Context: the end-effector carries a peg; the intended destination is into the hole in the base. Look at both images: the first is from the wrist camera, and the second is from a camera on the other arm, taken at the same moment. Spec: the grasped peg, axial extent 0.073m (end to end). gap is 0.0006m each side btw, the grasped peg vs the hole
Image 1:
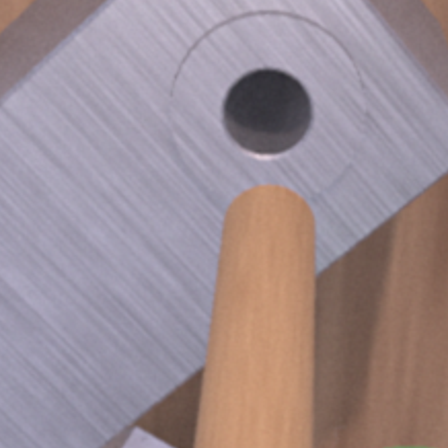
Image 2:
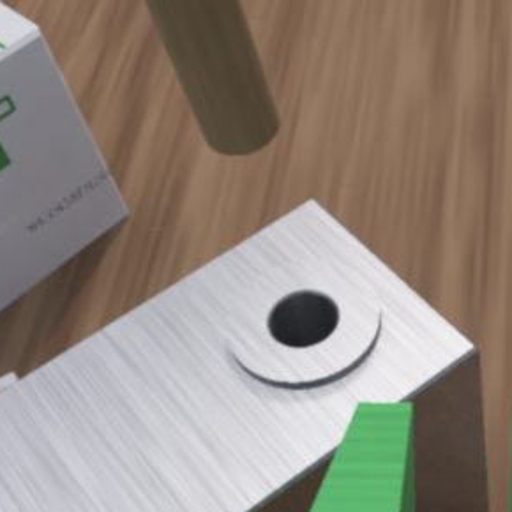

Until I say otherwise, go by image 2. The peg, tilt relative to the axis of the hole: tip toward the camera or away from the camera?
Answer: Away
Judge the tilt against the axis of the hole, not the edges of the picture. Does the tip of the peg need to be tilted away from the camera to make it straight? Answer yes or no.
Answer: no
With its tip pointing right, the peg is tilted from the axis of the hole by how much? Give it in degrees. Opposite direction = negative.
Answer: 3
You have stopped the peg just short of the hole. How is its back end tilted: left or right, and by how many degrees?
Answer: Left, 3°
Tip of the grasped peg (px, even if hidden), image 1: (269, 223)
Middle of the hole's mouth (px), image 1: (267, 114)
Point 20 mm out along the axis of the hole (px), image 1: (269, 172)
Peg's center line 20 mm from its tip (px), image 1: (263, 316)
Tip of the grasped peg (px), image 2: (245, 134)
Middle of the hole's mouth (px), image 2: (303, 318)
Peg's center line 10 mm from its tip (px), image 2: (218, 64)
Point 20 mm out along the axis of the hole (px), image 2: (273, 222)
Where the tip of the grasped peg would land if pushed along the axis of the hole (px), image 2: (302, 318)
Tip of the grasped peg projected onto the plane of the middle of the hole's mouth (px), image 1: (266, 114)
